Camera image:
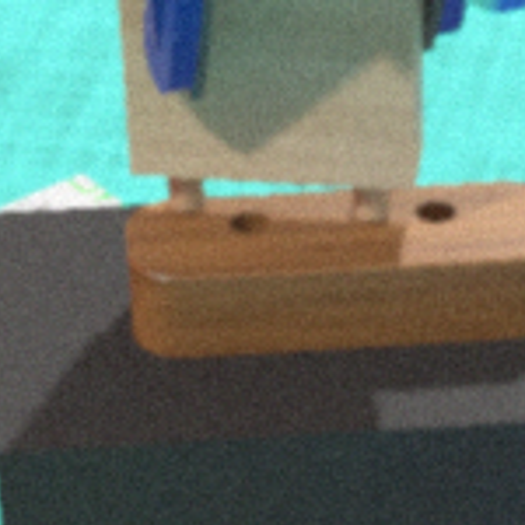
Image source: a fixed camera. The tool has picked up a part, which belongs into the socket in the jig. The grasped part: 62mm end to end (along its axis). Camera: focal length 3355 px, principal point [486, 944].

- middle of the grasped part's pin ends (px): [279, 208]
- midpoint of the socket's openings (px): [343, 217]
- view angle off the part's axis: 59°
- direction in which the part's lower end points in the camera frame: [-0.01, 0.72, 0.69]
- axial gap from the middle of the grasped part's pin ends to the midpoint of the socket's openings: 0 mm
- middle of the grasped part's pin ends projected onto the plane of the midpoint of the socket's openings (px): [279, 209]
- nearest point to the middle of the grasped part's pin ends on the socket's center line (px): [343, 216]
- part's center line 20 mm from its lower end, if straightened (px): [275, 100]

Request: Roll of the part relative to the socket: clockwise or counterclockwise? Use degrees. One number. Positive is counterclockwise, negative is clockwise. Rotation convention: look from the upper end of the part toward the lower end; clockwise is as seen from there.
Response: -12

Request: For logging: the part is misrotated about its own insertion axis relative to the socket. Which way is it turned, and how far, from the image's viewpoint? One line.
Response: clockwise 12 degrees

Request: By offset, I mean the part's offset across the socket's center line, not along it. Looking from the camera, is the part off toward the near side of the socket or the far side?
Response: Far side

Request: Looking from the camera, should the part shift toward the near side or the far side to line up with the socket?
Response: Near side

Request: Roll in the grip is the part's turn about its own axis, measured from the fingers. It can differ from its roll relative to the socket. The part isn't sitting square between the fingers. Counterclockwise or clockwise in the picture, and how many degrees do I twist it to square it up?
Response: Counterclockwise, 29°
